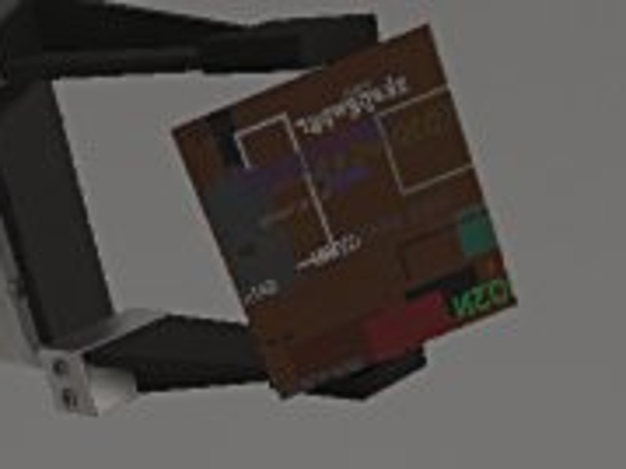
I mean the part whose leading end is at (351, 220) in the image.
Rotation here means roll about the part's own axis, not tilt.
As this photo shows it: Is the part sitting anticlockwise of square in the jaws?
Yes
